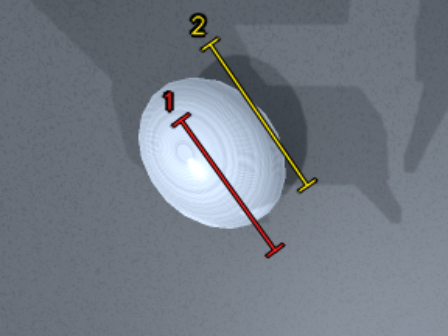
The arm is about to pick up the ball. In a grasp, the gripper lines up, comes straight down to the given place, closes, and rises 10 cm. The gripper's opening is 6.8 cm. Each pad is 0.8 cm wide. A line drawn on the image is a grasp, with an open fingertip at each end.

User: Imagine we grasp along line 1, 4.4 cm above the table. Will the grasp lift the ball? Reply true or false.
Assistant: false
